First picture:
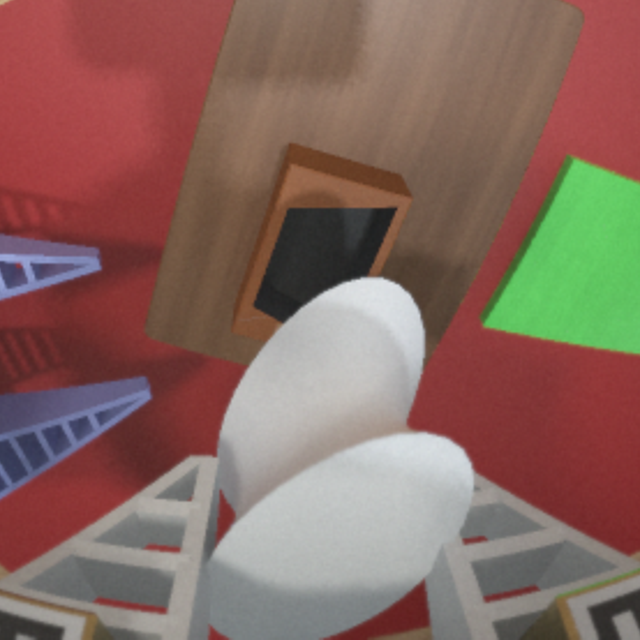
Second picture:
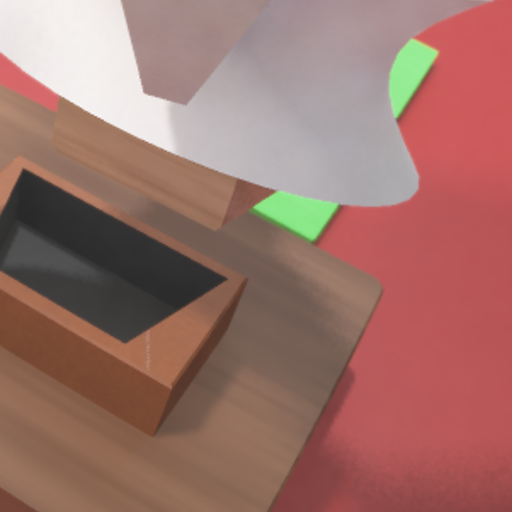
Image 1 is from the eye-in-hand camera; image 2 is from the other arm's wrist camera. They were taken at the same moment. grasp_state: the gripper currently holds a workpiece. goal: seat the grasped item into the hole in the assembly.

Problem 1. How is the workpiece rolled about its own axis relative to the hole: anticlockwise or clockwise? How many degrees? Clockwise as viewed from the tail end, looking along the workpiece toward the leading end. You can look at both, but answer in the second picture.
Anticlockwise, 1°
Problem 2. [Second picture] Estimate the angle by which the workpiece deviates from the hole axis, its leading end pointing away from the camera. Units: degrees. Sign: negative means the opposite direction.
0
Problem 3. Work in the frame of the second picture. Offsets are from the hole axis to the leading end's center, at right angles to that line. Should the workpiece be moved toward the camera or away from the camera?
away from the camera
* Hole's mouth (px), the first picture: (317, 272)
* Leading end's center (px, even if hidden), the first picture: (309, 381)
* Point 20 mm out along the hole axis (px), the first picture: (323, 338)
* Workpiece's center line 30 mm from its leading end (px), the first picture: (317, 538)
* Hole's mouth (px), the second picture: (88, 259)
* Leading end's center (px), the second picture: (165, 153)
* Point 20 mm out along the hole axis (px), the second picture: (112, 148)
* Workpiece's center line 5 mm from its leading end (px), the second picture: (174, 120)
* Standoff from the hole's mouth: 23 mm
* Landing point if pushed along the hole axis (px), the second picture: (130, 282)
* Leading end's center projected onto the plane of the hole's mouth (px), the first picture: (305, 300)
